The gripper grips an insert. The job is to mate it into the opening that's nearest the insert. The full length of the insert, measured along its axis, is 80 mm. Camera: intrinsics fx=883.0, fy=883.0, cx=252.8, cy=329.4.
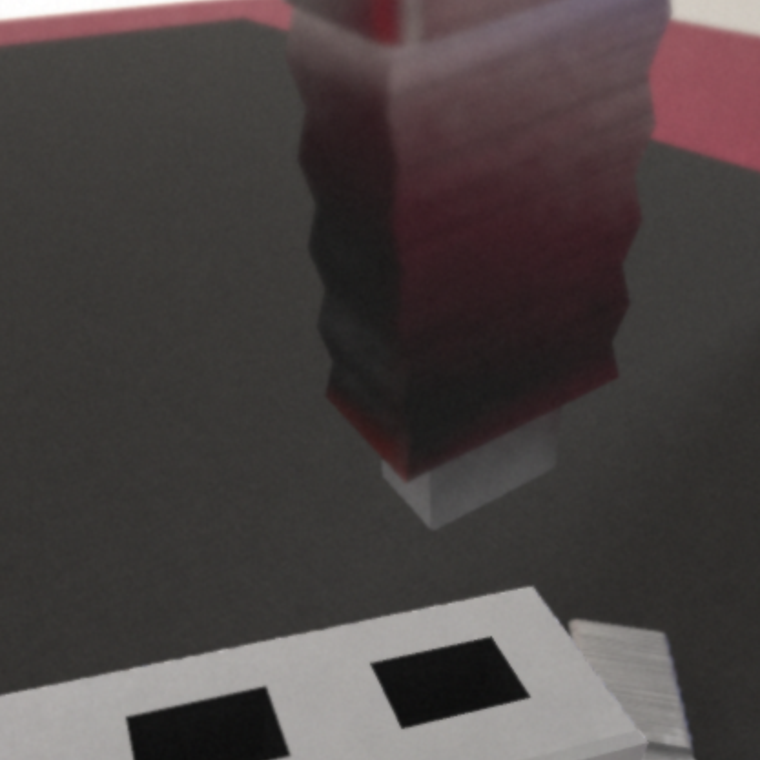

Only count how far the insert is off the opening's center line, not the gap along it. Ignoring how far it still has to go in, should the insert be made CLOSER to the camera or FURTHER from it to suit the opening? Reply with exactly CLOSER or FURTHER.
CLOSER

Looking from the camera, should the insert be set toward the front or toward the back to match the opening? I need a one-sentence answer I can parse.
It should be set toward the front.

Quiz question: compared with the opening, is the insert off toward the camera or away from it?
Away from it

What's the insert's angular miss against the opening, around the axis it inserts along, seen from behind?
10 degrees counterclockwise

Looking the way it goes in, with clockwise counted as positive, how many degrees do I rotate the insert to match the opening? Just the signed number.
+10

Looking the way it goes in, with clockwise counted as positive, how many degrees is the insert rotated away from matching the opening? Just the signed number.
-10

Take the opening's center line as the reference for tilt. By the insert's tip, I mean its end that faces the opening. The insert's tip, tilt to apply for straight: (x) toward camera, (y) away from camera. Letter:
x

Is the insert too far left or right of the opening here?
left

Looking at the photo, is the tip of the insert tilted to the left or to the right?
To the right.
